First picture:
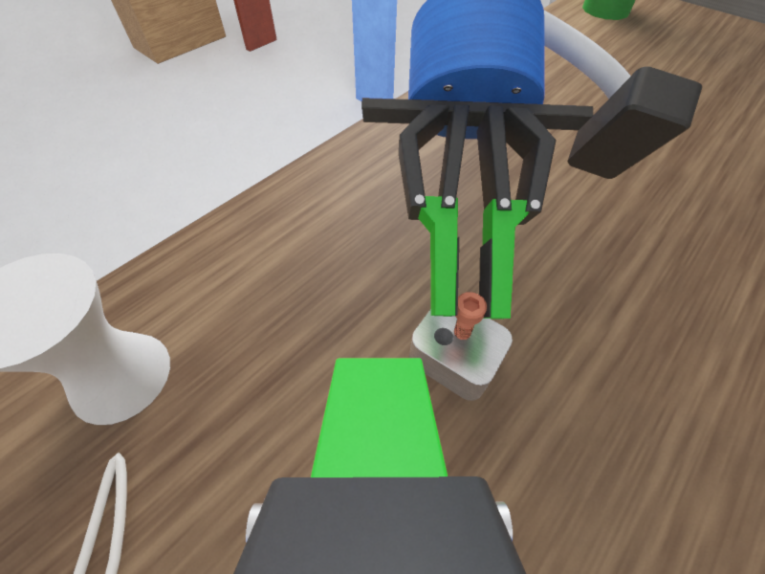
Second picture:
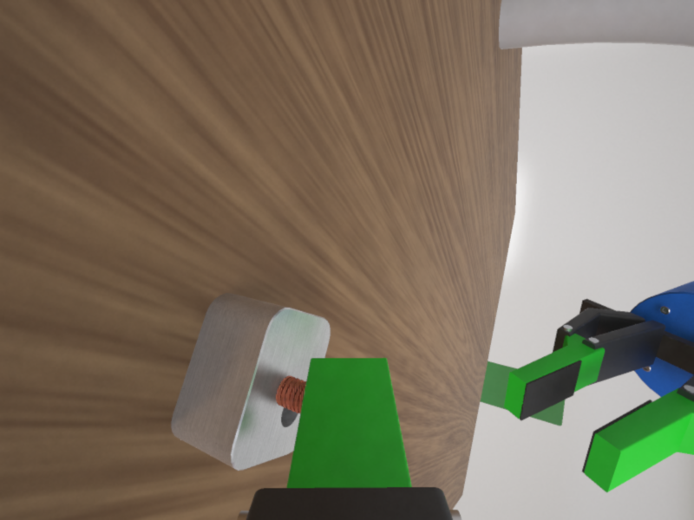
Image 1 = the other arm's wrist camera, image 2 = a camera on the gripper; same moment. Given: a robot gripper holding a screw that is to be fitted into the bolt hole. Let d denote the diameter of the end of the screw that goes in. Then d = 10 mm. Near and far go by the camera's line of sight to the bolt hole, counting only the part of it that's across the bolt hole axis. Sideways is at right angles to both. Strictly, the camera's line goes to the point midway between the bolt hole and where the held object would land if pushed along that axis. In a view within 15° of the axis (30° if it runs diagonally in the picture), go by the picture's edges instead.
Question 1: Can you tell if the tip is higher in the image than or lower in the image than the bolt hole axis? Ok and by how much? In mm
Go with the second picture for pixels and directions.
5.1 mm higher
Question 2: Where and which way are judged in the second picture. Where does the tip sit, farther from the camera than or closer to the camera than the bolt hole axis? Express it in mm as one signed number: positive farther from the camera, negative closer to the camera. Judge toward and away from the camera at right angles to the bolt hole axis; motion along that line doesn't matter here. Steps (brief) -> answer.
The second picture: tip at (284, 390), bolt hole at (291, 410)
The first picture: tip at (462, 332), bolt hole at (443, 336)
Let g be the gap along the axis, d the offset away from the second picture's camera, and s the offset downward in the second picture
s ≈ -5.1 mm
In the second picture it looks -4.5 mm out along the axis: 0.87 g + 0.49 d + 0.01 s = -4.5
In the first picture it looks 5.5 mm out along the axis: 0.48 g - 0.77 d + 0.43 s = 5.5
Solving: g = 0.4 mm, d = -9.8 mm
So: -9.8
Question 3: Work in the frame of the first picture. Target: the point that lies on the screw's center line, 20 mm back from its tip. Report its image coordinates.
(467, 315)
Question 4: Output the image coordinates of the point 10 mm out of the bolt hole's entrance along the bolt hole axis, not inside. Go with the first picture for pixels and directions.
(446, 328)
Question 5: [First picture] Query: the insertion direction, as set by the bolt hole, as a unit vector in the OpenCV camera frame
[-0.01, 0.58, 0.81]
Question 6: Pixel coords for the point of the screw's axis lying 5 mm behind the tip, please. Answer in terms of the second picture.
(297, 395)
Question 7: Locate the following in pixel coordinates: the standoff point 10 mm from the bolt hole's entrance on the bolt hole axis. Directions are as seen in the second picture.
(315, 420)
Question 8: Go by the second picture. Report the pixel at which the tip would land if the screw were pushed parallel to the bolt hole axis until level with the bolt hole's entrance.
(283, 389)
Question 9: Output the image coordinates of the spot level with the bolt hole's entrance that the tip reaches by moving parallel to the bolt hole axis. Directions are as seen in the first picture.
(462, 332)
